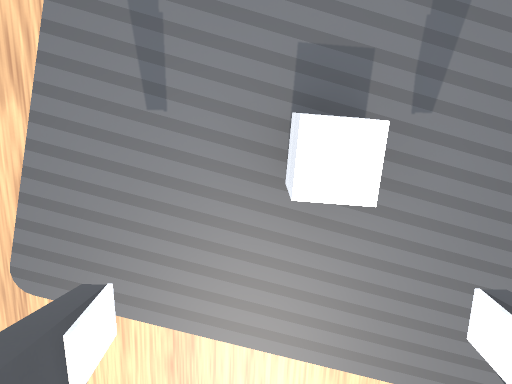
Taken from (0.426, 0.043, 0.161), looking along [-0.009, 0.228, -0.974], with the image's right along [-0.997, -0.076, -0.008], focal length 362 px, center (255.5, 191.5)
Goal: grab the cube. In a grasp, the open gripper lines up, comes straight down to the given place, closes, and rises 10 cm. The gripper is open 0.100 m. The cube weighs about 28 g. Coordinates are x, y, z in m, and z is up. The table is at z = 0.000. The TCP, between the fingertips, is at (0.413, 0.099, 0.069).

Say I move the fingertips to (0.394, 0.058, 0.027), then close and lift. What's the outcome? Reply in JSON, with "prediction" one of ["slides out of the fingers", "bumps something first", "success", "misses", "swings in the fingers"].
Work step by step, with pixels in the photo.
Open fingertips: (207, 153) and (476, 156)
Their height above the table: 0.027 m
Way in: clear.
The fingers overlap it by 0.005 m from their tips.
Width at the pads: 0.032 m
Once gripped, the pads press on it head-on.
Weight: about 28 g
Center of mass: (330, 156), 0.002 m horizontally from the middle of where it's gripped
The pads can hold that.
Answer: {"prediction": "success"}
